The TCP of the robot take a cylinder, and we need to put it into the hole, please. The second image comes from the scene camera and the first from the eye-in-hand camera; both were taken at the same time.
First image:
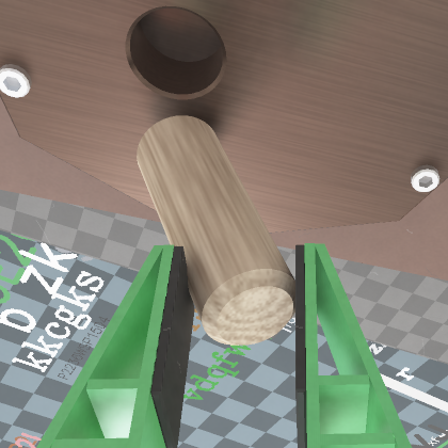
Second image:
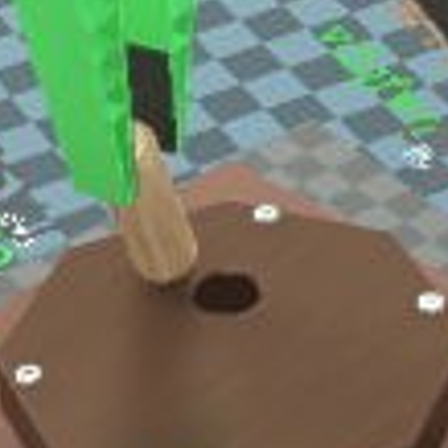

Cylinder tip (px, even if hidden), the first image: [176, 147]
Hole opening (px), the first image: [176, 55]
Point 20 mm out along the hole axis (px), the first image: [162, 118]
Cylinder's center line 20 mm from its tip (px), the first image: [205, 210]
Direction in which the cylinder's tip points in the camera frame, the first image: [-0.38, -0.68, 0.62]
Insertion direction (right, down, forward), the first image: [-0.03, -0.74, 0.67]
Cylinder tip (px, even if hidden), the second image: [166, 257]
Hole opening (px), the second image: [226, 291]
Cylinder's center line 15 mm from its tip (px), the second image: [152, 223]
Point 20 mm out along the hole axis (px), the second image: [222, 224]
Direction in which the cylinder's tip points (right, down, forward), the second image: [0.27, 0.49, 0.83]
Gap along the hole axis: 4 mm
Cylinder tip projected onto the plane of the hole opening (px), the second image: [167, 269]
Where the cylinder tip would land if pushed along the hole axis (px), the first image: [178, 137]
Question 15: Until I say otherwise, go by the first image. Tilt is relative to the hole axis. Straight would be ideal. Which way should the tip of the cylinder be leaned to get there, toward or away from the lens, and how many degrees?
Toward the lens, 6.9°
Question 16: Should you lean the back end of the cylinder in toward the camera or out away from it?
away
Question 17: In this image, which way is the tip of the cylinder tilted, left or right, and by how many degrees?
Left, 19.6 degrees
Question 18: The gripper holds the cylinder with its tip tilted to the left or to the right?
The tip is tilted to the left.
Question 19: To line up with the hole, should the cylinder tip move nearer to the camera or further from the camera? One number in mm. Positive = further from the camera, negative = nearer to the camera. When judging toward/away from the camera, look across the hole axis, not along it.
-17
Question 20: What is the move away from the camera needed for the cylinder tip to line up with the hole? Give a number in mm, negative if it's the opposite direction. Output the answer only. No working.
-17
